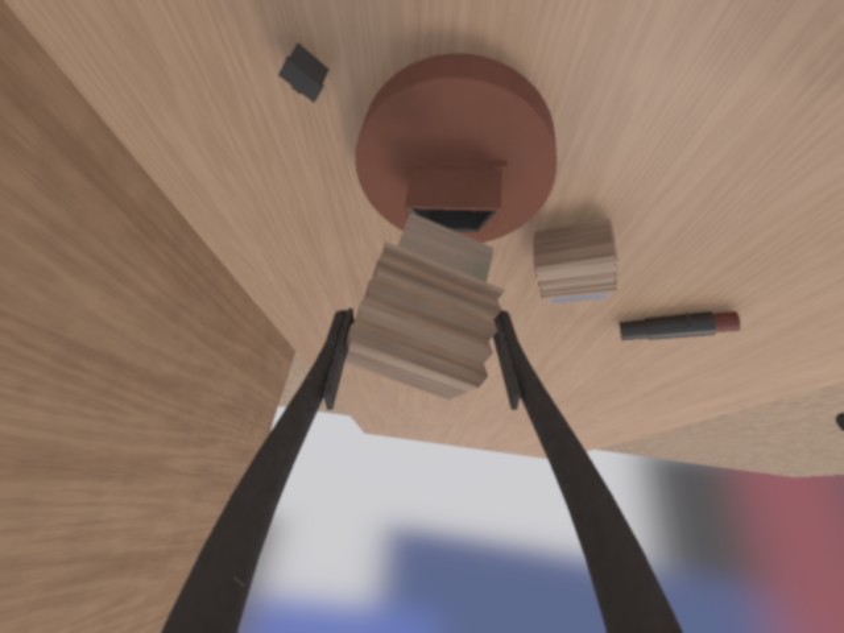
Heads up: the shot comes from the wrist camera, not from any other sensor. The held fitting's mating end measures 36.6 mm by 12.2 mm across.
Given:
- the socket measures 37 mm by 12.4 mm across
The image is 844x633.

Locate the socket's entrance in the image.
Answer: [451, 220]
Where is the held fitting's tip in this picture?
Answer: [448, 238]
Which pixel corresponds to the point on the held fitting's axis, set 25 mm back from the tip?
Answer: [432, 288]
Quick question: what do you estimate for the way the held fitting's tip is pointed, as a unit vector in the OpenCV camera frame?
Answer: [0.27, -0.87, 0.42]
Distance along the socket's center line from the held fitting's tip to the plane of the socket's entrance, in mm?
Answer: 20 mm
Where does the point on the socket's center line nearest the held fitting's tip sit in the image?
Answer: [447, 254]
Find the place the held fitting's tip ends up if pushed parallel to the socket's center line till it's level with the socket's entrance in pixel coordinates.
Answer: [452, 203]
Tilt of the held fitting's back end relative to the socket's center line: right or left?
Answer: left
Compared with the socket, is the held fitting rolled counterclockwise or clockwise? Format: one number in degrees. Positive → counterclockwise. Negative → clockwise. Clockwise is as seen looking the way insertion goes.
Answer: -22
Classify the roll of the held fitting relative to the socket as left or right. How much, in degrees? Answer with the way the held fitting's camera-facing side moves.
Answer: 22° right
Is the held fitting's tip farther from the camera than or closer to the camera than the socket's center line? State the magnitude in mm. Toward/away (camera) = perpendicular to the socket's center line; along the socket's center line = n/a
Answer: 11 mm closer
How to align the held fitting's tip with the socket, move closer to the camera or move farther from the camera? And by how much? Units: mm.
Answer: 11 mm farther
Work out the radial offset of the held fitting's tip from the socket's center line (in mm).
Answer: 11
